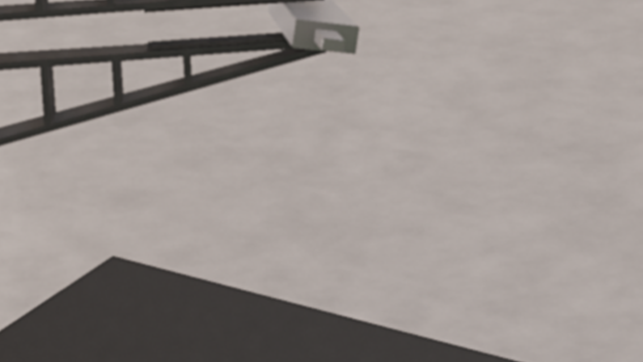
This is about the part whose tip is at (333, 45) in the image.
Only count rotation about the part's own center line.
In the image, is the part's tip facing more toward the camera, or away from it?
Toward
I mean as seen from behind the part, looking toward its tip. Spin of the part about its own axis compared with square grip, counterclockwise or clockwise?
Counterclockwise
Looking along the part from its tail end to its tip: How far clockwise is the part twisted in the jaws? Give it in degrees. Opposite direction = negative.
-10.7
